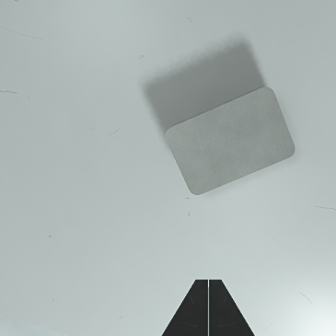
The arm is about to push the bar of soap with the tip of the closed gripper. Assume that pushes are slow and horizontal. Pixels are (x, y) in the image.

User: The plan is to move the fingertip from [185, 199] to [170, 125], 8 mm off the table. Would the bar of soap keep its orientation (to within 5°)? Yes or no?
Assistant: No
